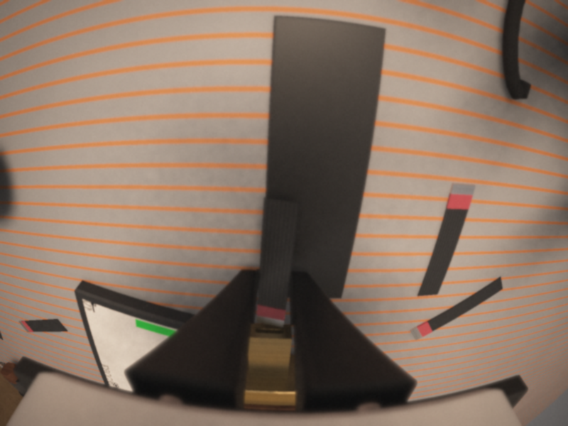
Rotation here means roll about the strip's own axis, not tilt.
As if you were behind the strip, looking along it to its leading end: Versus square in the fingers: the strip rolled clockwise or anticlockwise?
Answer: Clockwise
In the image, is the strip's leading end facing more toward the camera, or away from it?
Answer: Away
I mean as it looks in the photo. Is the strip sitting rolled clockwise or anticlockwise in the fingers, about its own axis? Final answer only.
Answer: Clockwise
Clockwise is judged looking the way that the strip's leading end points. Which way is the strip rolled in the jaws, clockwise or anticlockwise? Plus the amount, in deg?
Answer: Clockwise, 10.5°
